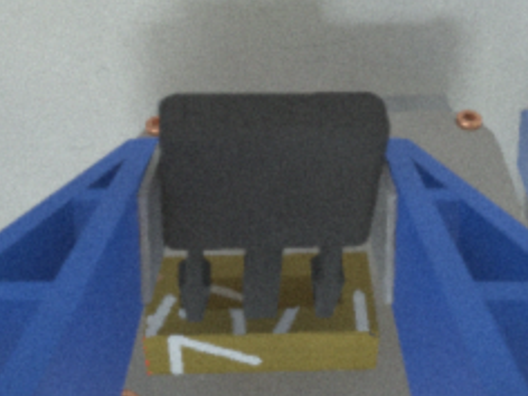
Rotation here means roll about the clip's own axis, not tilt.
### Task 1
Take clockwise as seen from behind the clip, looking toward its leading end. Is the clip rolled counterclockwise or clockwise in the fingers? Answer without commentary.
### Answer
counterclockwise
